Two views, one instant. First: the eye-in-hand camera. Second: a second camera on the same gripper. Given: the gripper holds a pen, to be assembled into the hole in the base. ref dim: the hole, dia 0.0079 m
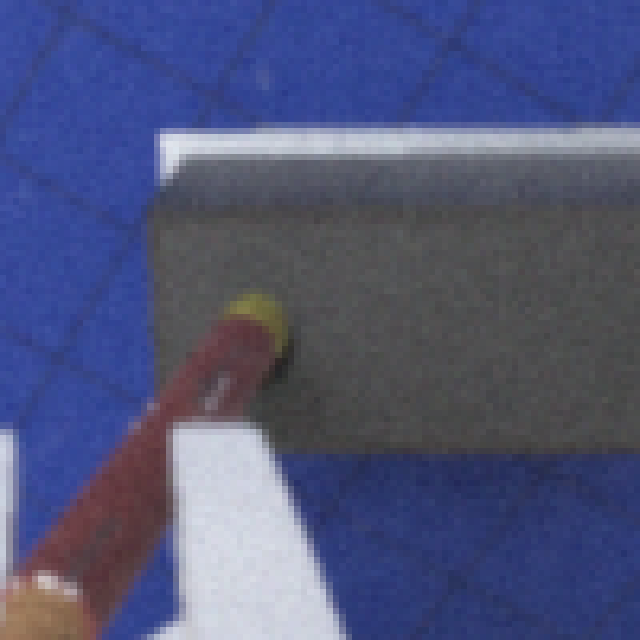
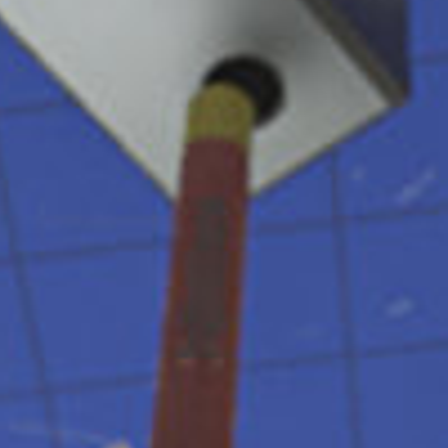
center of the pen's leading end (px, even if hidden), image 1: [257, 325]
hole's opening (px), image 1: [256, 350]
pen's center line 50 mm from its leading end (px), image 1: [157, 465]
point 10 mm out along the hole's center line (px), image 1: [248, 376]
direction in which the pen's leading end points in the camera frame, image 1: [0.24, -0.23, 0.94]
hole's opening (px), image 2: [243, 93]
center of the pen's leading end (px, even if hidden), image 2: [220, 108]
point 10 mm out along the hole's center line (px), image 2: [236, 143]
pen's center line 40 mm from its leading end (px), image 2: [197, 373]
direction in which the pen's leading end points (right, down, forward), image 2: [0.05, -0.69, 0.72]
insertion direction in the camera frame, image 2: [0.08, -0.62, 0.78]
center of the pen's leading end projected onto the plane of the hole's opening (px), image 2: [220, 106]
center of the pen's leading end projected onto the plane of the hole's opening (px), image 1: [257, 324]
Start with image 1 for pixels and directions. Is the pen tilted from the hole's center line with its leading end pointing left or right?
right
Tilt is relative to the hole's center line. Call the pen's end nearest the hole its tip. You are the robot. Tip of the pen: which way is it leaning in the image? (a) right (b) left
a
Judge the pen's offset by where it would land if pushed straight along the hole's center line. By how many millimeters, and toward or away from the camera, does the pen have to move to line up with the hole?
3 mm away from the camera.
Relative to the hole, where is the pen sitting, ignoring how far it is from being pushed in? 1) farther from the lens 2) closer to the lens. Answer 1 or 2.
2
